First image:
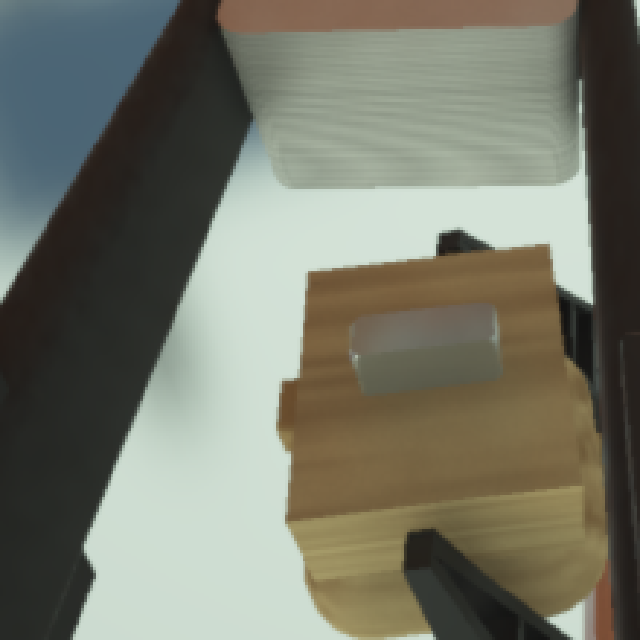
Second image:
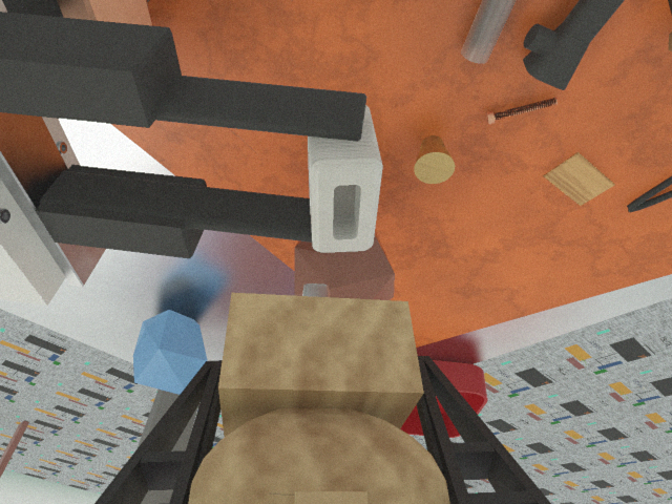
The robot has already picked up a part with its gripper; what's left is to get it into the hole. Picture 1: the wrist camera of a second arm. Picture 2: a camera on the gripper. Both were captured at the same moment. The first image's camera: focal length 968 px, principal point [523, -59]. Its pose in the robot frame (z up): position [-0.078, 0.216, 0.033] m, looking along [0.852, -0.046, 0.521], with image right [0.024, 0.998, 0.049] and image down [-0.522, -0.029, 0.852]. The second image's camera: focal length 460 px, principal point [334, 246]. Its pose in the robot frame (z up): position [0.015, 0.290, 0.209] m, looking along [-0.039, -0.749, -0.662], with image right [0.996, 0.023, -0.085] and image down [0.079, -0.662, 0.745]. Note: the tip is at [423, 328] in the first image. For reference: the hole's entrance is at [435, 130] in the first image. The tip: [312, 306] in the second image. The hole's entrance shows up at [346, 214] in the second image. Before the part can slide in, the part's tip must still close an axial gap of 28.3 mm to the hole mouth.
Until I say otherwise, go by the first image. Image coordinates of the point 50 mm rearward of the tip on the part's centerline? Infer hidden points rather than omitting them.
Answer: [458, 488]
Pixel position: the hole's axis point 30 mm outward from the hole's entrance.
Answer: [458, 261]
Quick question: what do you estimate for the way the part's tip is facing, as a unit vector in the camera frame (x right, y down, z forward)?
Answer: [-0.05, -0.78, -0.62]
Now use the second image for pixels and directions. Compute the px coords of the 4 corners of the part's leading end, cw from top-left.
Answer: [304, 283], [328, 284], [319, 327], [298, 326]
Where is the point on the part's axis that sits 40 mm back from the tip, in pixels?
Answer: [313, 481]
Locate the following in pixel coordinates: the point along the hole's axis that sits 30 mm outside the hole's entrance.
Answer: [357, 301]
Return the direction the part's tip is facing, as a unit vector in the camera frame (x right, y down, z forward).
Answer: [-0.04, -0.75, 0.66]
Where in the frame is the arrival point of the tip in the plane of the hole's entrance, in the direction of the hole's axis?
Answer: [307, 225]
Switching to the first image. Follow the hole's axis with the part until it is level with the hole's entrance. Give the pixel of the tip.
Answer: [394, 206]
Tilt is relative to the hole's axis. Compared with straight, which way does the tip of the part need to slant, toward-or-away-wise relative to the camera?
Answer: Toward the camera
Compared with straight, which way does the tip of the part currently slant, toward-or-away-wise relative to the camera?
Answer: Away from the camera
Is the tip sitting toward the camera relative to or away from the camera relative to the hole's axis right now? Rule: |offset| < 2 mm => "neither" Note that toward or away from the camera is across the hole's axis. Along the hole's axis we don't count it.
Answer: toward
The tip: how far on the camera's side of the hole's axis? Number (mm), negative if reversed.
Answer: 10
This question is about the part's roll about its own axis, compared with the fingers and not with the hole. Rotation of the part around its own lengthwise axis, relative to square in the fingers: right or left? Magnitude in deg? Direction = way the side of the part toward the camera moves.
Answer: right, 7°
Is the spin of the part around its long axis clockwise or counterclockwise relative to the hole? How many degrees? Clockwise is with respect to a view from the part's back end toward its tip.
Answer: clockwise, 7°
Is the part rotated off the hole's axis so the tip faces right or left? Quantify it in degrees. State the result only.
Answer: right, 1°
